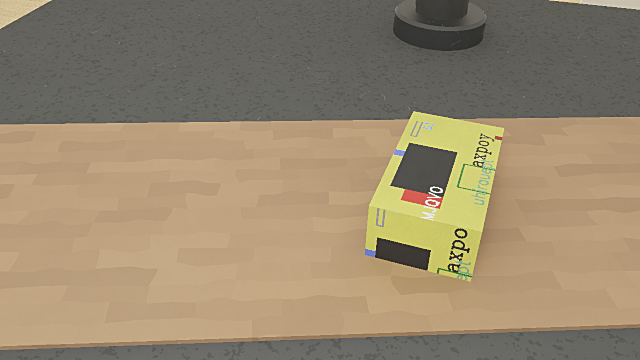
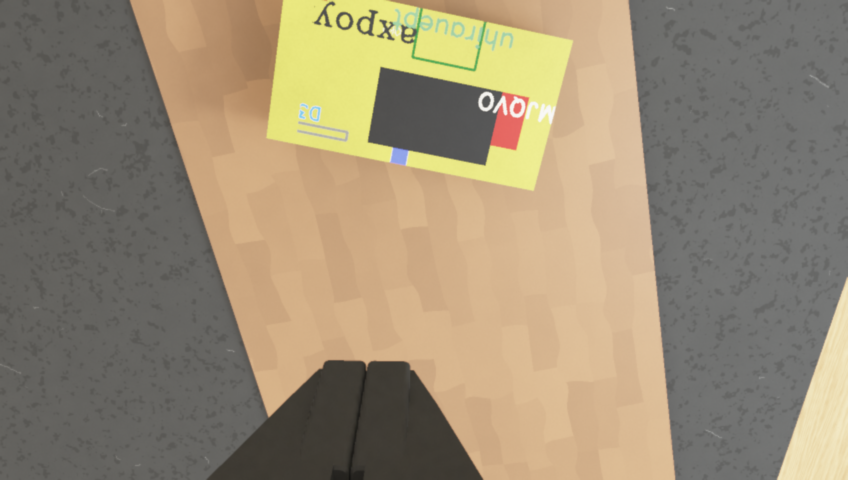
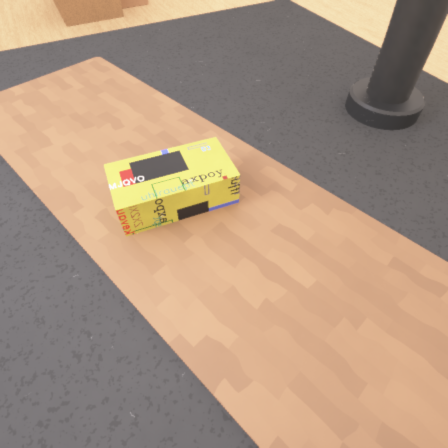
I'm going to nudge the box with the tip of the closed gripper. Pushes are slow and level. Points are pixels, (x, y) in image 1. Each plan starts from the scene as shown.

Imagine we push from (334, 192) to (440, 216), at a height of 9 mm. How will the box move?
It slides, and turns counterclockwise by about 20° (seen from above).

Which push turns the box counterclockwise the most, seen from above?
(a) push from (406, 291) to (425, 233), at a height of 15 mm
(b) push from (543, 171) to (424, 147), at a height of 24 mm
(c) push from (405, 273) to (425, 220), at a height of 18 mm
(b)

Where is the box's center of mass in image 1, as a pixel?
(438, 187)
